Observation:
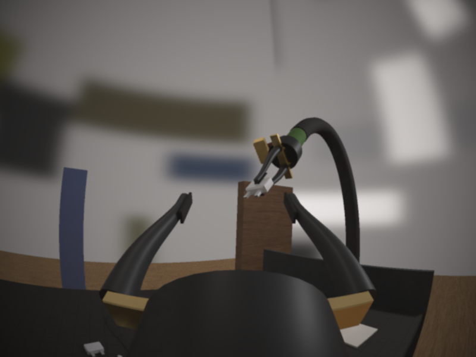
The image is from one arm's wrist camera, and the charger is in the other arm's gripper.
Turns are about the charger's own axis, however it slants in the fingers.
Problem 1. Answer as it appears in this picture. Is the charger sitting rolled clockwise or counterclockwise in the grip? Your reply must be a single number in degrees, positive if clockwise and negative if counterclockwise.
-7
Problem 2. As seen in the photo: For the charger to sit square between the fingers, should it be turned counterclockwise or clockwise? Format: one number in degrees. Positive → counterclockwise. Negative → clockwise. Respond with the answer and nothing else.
-7
